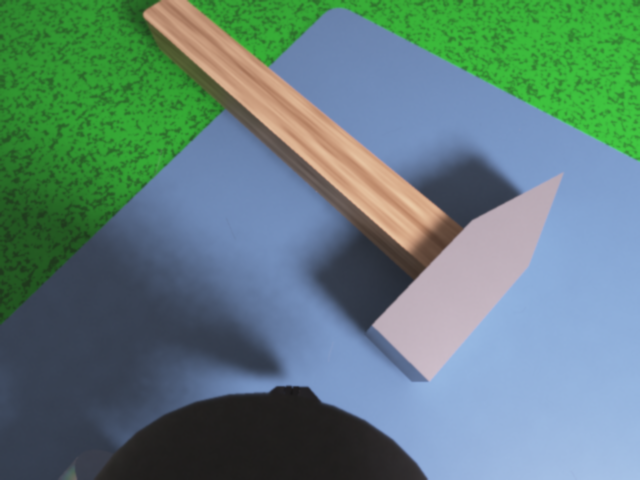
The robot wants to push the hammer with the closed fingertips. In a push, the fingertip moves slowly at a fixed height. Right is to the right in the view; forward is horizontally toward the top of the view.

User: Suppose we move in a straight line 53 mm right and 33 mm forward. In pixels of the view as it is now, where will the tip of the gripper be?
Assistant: (433, 299)

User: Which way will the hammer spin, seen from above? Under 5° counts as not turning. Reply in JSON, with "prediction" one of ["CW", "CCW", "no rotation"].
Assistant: {"prediction": "CCW"}

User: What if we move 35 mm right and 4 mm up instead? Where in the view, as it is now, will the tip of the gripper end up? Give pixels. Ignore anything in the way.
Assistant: (393, 391)
